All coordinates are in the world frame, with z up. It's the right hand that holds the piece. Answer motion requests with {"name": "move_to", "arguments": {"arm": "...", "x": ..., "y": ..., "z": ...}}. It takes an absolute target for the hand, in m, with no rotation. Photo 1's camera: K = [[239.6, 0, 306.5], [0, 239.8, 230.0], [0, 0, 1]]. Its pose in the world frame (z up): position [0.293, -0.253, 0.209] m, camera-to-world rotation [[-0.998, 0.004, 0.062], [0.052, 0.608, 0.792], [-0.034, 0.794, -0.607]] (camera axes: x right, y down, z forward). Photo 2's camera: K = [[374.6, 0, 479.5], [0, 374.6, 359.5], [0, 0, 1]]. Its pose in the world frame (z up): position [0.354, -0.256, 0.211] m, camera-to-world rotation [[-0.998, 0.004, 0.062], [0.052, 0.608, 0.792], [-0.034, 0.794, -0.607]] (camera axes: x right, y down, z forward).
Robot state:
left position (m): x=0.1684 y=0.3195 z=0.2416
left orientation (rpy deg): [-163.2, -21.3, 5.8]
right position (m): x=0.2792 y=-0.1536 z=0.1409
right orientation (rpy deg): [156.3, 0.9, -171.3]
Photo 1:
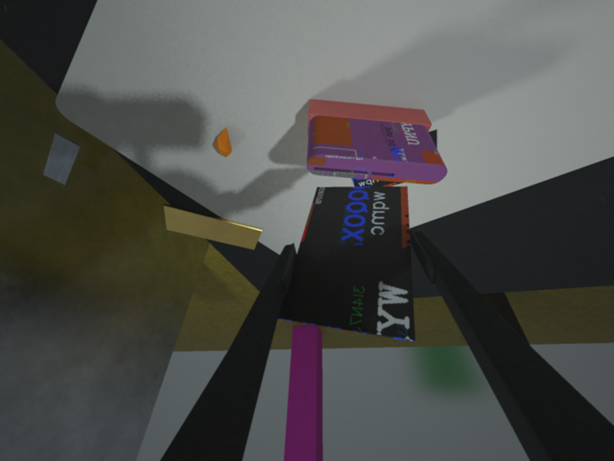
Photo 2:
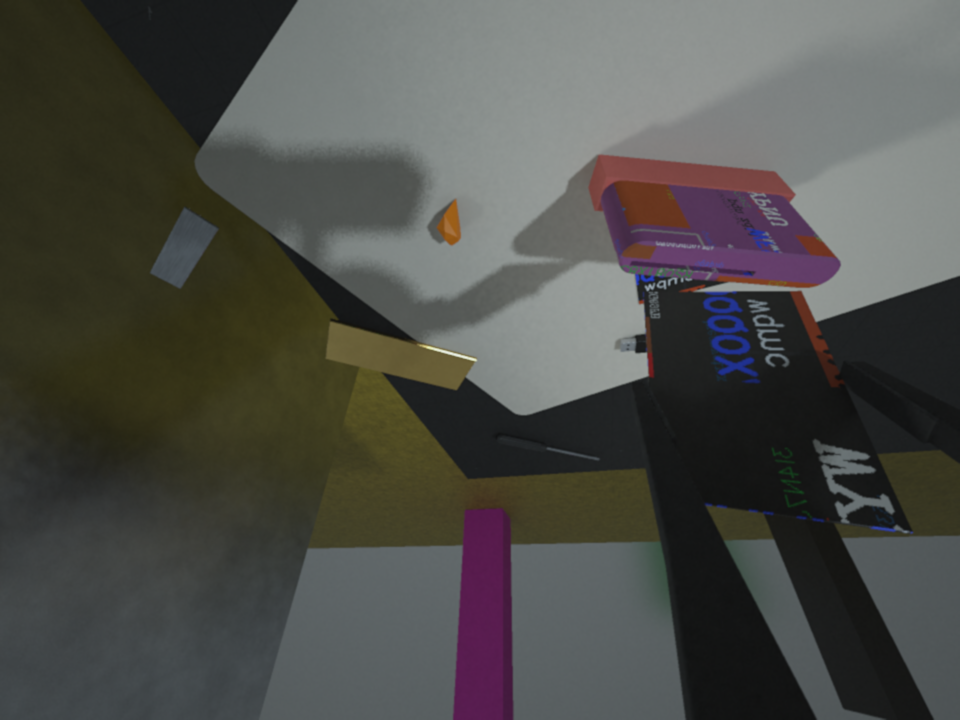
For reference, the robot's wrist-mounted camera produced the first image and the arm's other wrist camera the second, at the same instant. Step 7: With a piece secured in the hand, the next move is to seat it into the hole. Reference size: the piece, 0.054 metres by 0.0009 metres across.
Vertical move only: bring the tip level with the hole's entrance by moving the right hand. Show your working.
Now at x=0.2792 y=-0.1536 z=0.1409
Move by x=0.0000 y=0.0000 z=-0.0208
x: 0.2792 + 0.0000 = 0.2792
y: -0.1536 + 0.0000 = -0.1536
z: 0.1409 - 0.0208 = 0.1201
Final answer: {"name": "move_to", "arguments": {"arm": "right", "x": 0.2792, "y": -0.1536, "z": 0.1201}}

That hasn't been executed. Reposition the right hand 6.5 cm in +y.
{"name": "move_to", "arguments": {"arm": "right", "x": 0.2792, "y": -0.0886, "z": 0.1409}}

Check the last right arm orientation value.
[156.3, 0.9, -171.3]
